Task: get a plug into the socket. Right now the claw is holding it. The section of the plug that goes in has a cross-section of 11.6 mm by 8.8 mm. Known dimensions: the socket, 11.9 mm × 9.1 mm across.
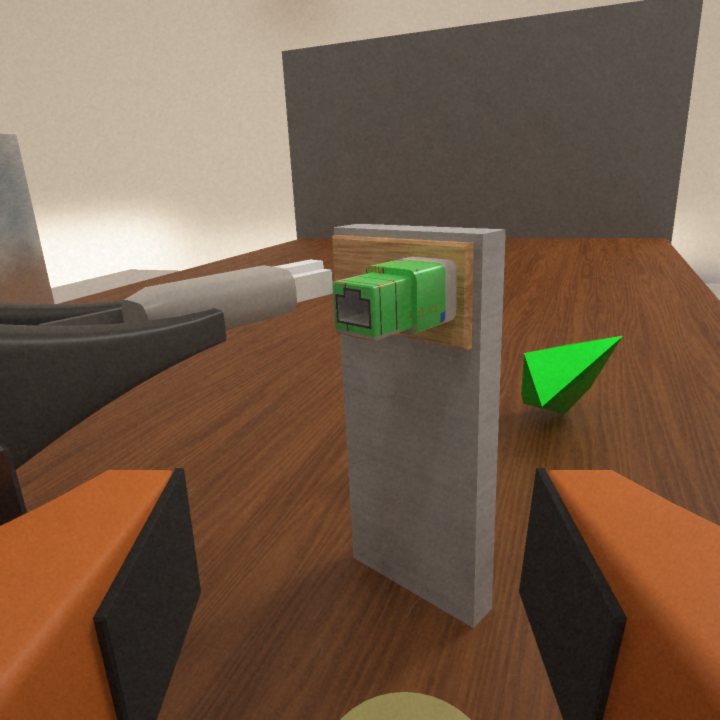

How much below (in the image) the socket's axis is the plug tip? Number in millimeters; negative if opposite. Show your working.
Tip at [318, 279], socket at [353, 311]
Gap along the axis ≈ 1.6 mm
Pushed straight in, it lands at [322, 278]
Its miss has a component of 39.2 px toward the top of the picture
Scale that way ≈ 3.57 px/mm
Offset = 39.2 / 3.57 = 11.0 mm
Final answer: -11.0
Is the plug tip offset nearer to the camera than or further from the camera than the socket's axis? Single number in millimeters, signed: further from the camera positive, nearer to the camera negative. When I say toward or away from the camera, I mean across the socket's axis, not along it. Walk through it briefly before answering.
Tip at [318, 279], socket at [353, 311]
Gap along the axis ≈ 1.6 mm
Pushed straight in, it lands at [322, 278]
Its miss has a component of 20.9 px further from the camera
Scale that way ≈ 2.4 px/mm
Offset = 20.9 / 2.4 = 8.7 mm
Final answer: 8.7
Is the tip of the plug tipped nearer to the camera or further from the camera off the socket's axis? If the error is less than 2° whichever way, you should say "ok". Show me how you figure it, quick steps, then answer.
If it were straight, the plug would be seen about 49° from end-on
It's seen about 49° from end-on
Its rear end leans 49 - 49 = 0°
Final answer: ok
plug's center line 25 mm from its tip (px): [246, 295]
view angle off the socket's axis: 46°
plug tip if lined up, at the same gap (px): [348, 312]
